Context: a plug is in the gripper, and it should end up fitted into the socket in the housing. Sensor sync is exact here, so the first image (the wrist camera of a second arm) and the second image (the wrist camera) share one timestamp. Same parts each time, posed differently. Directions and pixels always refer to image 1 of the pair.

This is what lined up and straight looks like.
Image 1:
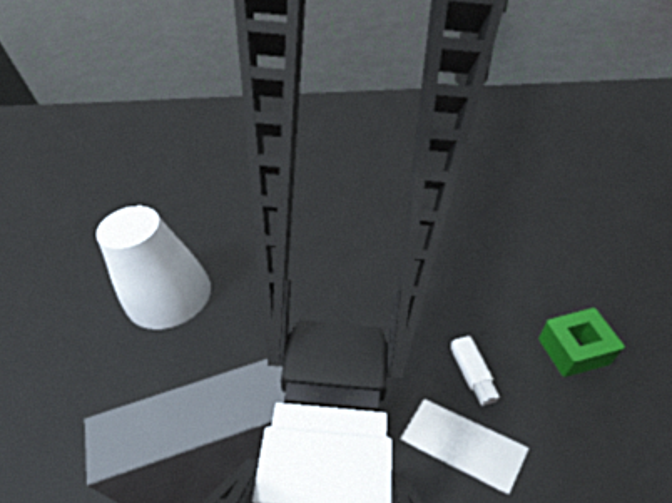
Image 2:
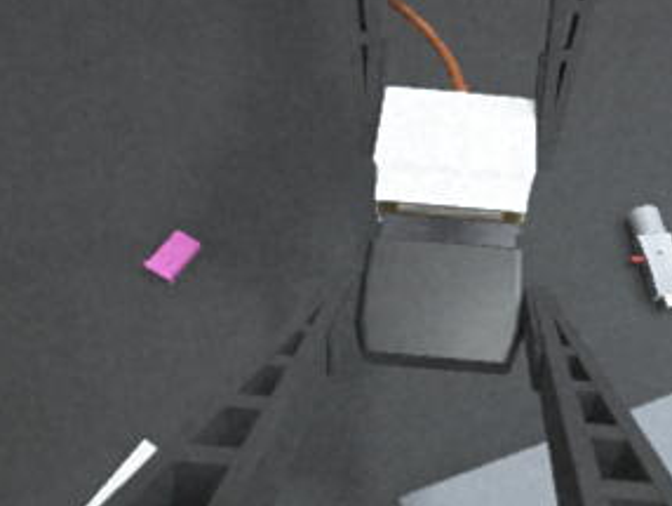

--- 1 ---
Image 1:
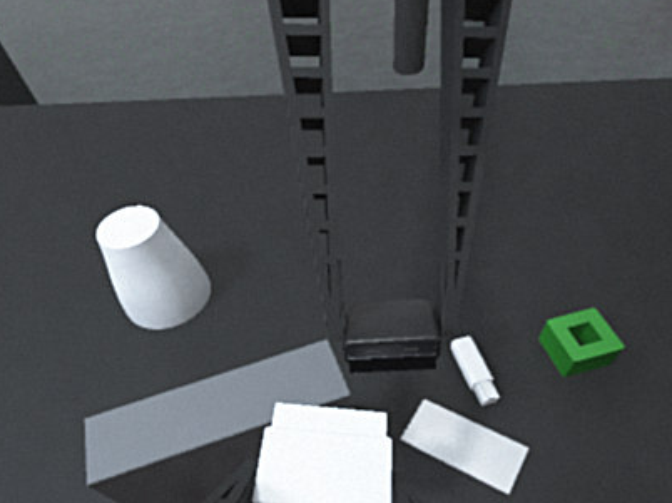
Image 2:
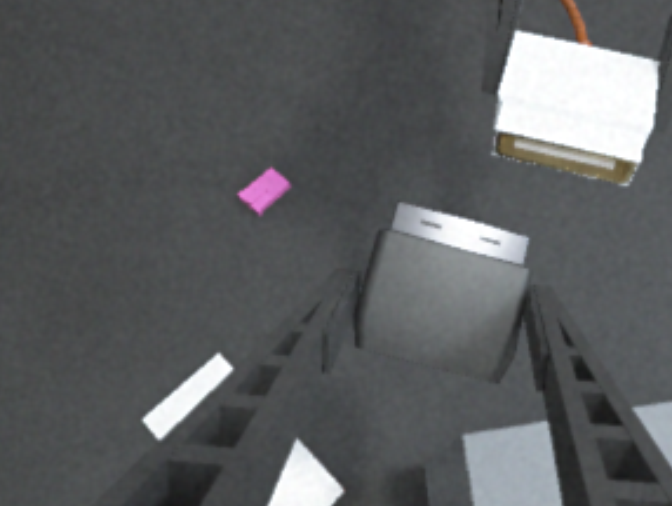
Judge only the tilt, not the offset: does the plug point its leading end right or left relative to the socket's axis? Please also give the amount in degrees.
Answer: right, 1 degree

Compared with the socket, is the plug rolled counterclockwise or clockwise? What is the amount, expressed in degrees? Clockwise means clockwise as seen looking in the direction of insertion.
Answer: clockwise, 10 degrees

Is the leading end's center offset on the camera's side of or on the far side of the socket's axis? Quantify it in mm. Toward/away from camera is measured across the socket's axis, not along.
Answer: far side, 2 mm

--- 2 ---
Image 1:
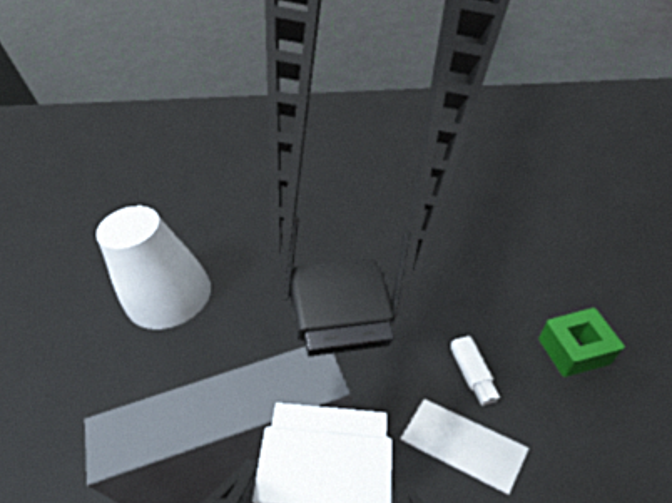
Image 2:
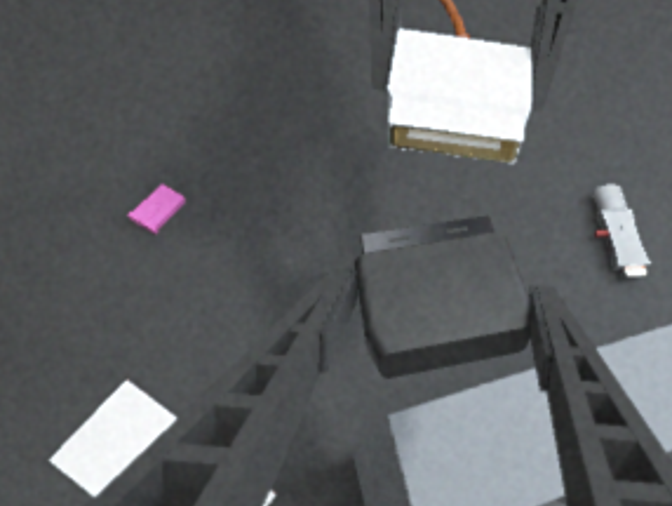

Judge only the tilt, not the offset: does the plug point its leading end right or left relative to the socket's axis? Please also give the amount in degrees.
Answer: right, 16 degrees

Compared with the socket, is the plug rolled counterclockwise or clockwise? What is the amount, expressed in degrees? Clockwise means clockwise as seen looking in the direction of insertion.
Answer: counterclockwise, 4 degrees

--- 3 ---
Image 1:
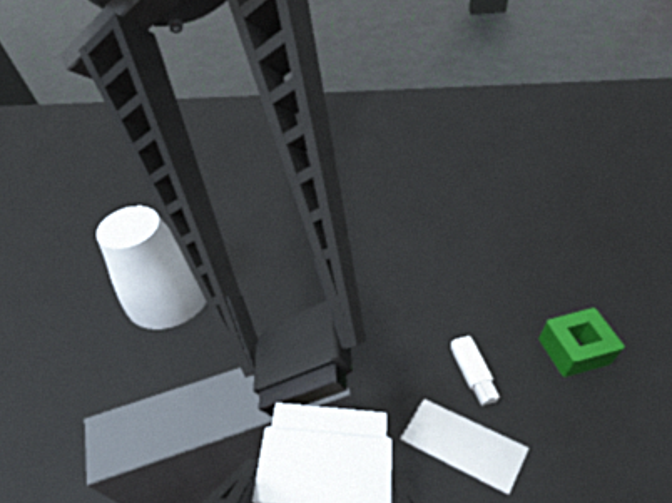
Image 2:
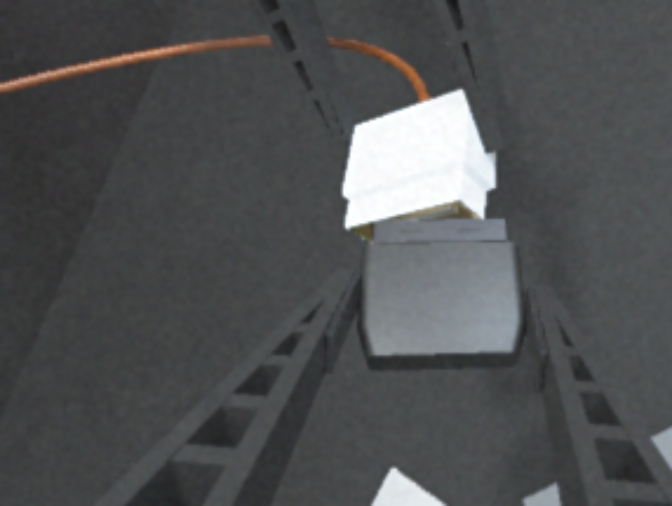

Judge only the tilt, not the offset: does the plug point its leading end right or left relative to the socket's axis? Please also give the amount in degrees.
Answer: right, 7 degrees

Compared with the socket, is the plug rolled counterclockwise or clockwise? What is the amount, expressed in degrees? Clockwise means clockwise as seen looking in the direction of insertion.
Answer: clockwise, 34 degrees

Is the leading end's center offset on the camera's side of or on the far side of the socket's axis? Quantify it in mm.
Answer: camera's side, 1 mm

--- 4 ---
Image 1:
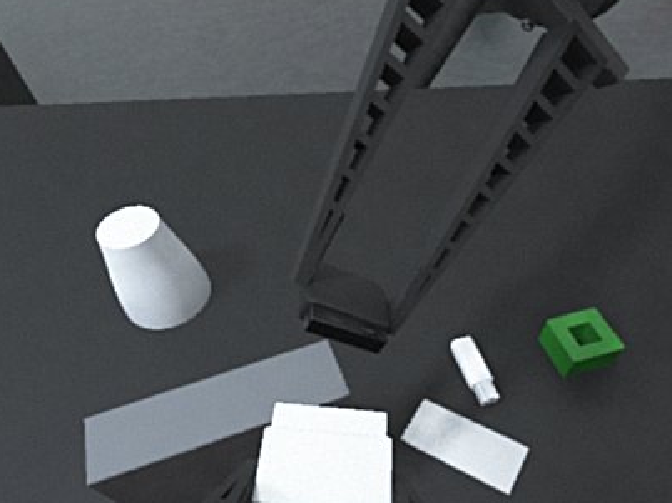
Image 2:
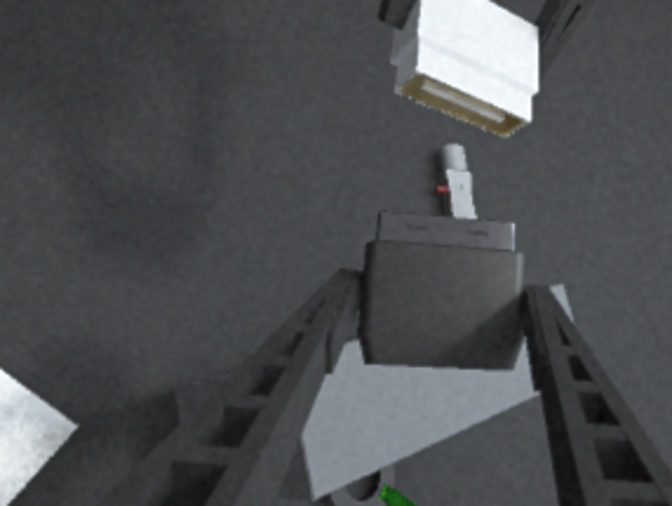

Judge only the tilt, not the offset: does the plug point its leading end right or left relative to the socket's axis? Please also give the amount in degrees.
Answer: right, 6 degrees

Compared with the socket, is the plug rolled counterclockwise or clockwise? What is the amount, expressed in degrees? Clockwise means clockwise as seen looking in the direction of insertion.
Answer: counterclockwise, 23 degrees

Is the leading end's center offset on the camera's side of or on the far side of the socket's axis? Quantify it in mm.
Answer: 0 mm

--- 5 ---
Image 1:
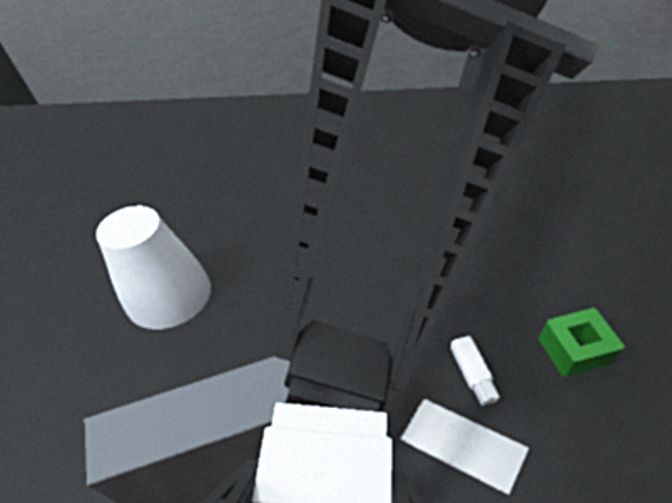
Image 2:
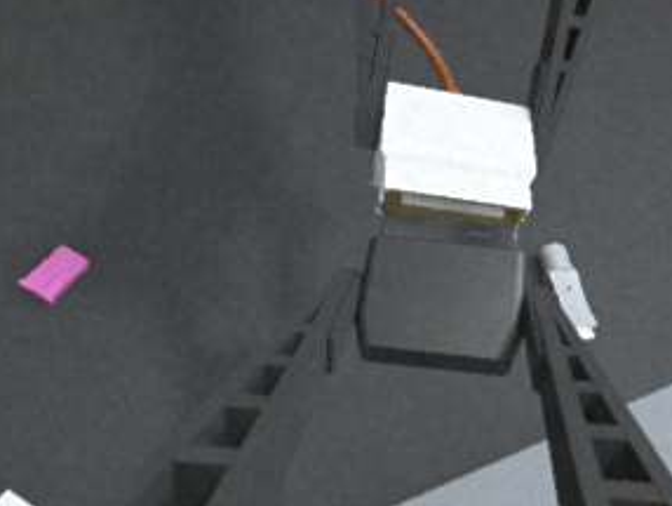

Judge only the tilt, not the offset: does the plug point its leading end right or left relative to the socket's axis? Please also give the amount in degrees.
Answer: left, 6 degrees

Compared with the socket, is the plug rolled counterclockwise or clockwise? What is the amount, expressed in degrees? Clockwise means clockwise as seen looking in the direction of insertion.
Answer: counterclockwise, 12 degrees

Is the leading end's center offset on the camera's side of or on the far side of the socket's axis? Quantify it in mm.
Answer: far side, 3 mm
